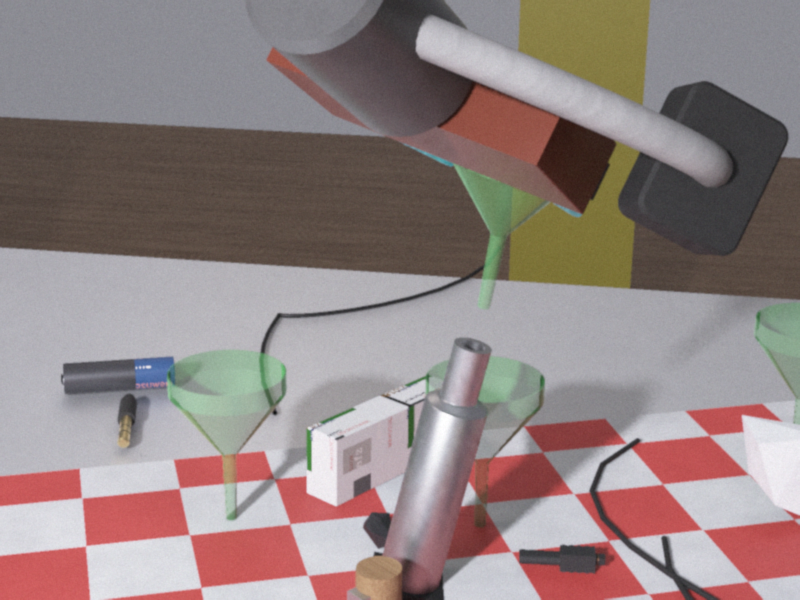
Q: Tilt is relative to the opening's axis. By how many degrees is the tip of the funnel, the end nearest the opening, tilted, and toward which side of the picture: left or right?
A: 3.3° to the right
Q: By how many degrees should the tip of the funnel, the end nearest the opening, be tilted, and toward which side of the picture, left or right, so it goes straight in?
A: 3.3° to the left
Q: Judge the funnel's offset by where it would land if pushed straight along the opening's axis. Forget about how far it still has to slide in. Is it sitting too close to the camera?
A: No
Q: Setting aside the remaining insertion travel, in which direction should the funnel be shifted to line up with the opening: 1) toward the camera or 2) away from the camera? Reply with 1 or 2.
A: 1
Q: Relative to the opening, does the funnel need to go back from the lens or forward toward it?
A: Forward toward the lens, 2 mm.
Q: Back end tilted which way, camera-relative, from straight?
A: Toward the camera.
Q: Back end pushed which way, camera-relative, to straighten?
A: Away from the camera.
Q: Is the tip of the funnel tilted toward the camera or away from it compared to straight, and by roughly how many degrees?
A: Away from the camera, 7.8°
